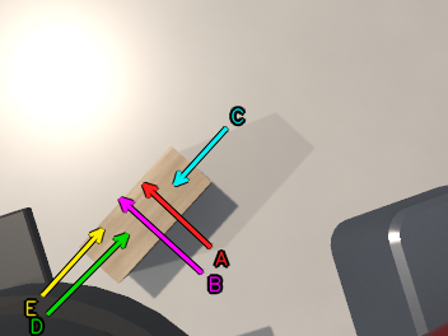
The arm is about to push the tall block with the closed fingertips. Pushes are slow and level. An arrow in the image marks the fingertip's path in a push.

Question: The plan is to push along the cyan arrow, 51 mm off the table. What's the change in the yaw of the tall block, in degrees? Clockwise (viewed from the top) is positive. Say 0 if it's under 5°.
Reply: 0
